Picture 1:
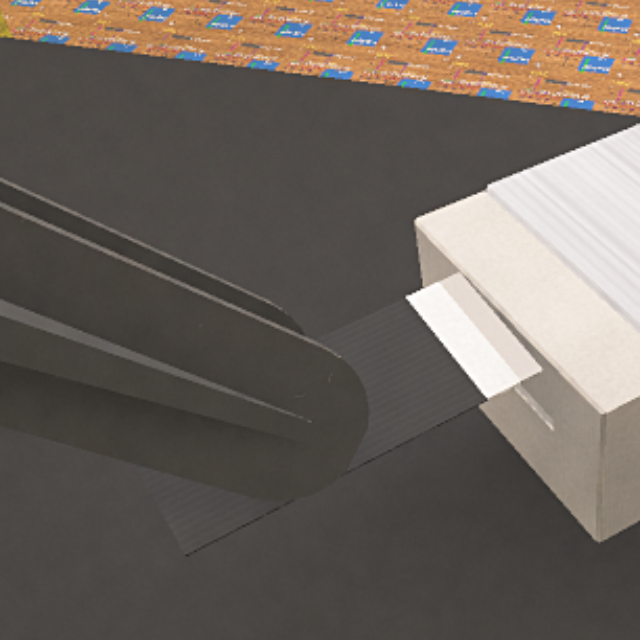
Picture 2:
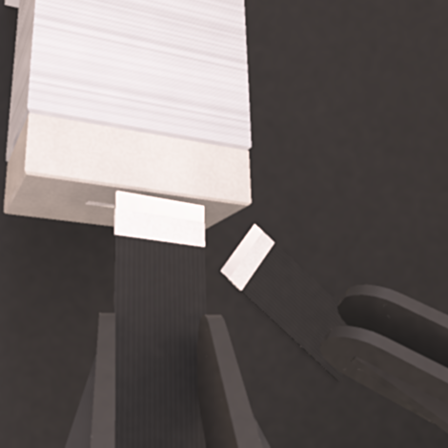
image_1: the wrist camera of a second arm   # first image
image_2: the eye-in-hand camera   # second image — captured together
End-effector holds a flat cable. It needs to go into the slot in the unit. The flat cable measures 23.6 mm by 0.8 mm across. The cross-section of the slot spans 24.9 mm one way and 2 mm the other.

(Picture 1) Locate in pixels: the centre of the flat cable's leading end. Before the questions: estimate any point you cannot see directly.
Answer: [500, 320]
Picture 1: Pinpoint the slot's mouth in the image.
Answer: [510, 379]
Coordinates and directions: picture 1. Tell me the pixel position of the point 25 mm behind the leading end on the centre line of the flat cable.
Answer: [359, 389]
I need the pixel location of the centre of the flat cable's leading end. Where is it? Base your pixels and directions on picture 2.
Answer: [160, 199]
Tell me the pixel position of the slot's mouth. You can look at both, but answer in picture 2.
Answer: [134, 208]
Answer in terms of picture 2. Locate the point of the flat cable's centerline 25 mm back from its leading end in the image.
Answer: [161, 306]
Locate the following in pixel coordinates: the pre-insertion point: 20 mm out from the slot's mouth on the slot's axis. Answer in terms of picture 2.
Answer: [132, 285]
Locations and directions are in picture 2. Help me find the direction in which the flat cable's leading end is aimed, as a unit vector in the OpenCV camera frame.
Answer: [0.02, -0.96, 0.27]
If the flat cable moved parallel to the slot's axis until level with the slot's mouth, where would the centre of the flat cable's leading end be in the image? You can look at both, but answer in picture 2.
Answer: [160, 191]
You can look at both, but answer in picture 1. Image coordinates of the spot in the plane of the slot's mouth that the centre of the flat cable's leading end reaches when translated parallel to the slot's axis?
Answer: [511, 315]
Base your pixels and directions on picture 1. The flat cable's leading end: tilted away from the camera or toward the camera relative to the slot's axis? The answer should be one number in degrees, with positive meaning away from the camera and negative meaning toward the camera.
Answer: 0
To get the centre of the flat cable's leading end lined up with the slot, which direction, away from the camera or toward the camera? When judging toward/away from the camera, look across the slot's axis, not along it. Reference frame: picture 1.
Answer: away
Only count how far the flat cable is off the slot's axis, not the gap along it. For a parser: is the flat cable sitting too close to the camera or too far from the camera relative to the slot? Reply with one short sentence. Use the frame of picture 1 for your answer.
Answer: It is too close to the camera.
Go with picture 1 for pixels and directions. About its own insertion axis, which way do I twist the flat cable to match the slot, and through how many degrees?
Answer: Counterclockwise, through 8 degrees.
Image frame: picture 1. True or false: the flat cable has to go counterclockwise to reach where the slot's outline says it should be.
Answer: True.
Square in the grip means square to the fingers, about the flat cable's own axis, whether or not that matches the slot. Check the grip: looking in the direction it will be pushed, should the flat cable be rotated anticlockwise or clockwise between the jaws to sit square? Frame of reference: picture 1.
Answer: It should be rotated anticlockwise between the jaws.
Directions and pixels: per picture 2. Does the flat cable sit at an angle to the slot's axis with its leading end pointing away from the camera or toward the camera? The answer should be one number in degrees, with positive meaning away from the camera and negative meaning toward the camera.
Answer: -2
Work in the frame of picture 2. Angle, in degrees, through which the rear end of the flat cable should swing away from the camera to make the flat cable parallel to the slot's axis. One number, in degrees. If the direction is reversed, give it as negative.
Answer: -2
